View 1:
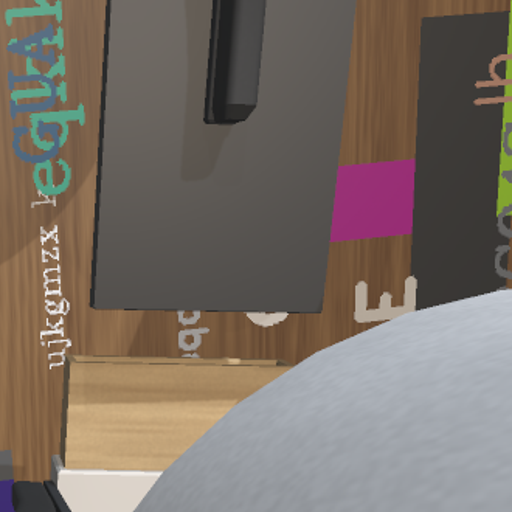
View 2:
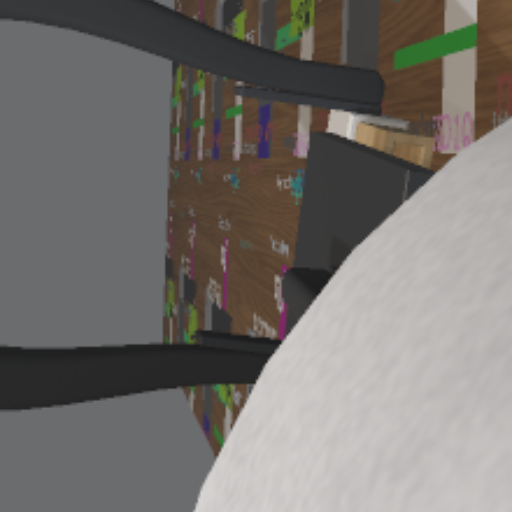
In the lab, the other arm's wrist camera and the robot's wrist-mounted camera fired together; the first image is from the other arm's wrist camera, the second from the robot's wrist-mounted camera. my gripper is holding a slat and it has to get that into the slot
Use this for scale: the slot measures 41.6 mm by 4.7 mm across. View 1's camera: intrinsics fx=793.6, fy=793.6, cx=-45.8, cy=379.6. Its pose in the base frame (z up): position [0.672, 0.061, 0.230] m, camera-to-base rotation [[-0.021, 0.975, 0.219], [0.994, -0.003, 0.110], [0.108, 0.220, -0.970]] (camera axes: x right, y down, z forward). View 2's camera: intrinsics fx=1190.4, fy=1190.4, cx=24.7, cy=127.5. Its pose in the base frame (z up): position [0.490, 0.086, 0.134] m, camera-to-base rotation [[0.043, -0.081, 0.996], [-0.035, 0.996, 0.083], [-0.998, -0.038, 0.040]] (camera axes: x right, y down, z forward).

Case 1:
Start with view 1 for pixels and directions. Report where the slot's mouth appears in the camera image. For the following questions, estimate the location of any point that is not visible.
[178, 360]
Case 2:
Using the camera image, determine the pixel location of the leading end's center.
[204, 310]
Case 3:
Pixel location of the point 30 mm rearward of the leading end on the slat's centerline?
[219, 136]
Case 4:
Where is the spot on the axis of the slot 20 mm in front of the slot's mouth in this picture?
[187, 261]
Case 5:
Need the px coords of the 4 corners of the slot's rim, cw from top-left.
[75, 356], [276, 360], [285, 365], [78, 360]
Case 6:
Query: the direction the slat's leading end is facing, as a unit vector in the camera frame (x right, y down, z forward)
[-0.02, 0.98, 0.19]
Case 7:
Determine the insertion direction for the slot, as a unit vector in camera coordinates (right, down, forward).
[-0.02, 0.98, 0.22]
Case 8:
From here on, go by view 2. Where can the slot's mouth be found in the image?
[389, 260]
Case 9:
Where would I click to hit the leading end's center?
[306, 251]
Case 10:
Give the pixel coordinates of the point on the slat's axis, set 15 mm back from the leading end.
[327, 270]
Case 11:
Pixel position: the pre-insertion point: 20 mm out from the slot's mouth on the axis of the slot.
[421, 283]
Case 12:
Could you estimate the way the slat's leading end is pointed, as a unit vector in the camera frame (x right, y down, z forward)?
[0.01, -0.09, 1.00]
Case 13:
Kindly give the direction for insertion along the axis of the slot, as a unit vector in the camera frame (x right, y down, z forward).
[0.04, -0.08, 1.00]
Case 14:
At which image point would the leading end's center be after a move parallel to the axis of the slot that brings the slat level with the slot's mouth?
[292, 238]
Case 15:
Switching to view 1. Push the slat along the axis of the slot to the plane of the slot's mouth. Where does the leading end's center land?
[198, 379]
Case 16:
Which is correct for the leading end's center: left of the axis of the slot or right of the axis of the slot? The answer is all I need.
Right
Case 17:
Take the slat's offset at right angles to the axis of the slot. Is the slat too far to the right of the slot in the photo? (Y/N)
Y
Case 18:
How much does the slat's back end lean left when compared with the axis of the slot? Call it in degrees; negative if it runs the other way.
0
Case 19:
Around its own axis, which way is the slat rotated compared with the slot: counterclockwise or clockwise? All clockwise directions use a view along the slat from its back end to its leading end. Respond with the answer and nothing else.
Counterclockwise
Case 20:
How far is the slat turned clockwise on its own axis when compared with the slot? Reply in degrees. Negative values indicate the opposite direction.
-2
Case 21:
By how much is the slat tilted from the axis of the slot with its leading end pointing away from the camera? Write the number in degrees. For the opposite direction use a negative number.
-2
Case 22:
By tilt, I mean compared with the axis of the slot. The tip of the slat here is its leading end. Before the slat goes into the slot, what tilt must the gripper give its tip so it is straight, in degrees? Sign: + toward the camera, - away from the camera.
-2°
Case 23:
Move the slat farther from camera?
Yes
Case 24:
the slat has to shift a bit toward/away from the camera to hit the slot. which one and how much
away, 17.1 mm
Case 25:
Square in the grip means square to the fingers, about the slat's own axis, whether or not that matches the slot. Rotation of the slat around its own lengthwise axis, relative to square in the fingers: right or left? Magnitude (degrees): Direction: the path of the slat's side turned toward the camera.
Left, 5 degrees
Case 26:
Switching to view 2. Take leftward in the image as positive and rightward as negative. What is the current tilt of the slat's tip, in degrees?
2°
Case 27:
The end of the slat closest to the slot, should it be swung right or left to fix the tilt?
It should be swung right.
